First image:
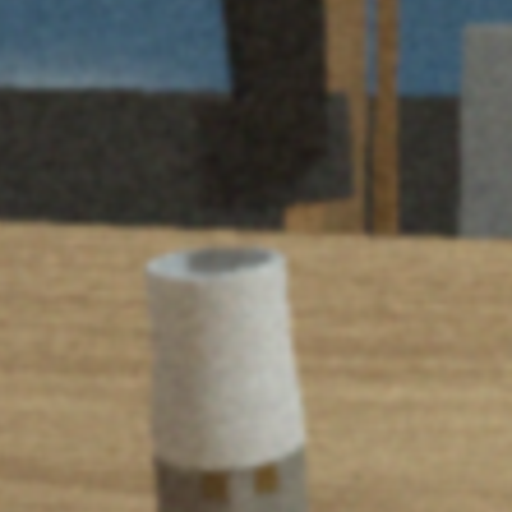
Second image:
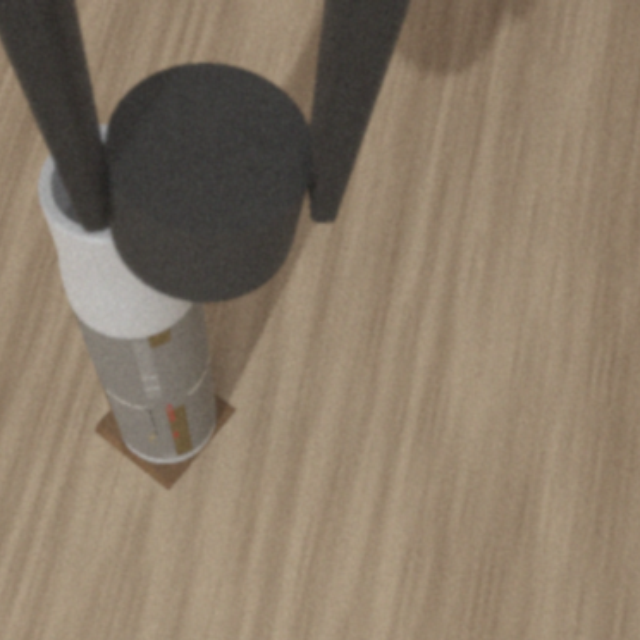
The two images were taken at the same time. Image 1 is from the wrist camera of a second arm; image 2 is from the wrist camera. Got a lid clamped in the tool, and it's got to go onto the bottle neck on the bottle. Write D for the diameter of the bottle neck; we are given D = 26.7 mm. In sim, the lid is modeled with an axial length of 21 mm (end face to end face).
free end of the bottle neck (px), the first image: (214, 261)
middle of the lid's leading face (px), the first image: (276, 201)
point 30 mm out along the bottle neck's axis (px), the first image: (201, 105)
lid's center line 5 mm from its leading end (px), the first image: (274, 177)
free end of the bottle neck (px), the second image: (108, 179)
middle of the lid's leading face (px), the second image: (202, 221)
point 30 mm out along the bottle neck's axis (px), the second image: (80, 67)
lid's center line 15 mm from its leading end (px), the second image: (207, 169)
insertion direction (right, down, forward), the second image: [0.05, 0.38, 0.92]
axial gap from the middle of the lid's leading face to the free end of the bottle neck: 0.7 cm
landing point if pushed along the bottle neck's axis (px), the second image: (204, 243)
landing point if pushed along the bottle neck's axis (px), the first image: (279, 235)
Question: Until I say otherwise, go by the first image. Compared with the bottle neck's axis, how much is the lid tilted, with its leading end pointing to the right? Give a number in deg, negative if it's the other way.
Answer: 0
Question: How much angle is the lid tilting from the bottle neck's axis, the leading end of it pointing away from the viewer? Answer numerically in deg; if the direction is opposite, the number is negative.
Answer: -6
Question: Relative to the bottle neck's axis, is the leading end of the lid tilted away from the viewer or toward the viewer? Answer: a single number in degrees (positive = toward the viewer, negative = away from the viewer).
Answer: +6
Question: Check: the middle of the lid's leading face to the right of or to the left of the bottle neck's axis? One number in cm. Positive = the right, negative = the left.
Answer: +1.3
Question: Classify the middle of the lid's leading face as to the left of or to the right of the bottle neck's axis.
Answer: right
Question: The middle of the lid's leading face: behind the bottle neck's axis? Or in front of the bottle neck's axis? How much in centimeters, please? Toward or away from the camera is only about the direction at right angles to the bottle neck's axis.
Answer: behind, 1.9 cm
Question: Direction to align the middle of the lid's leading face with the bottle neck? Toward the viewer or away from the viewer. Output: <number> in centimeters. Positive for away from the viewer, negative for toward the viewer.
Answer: -1.9
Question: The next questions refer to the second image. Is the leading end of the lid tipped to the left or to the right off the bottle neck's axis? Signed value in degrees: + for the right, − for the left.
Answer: -6
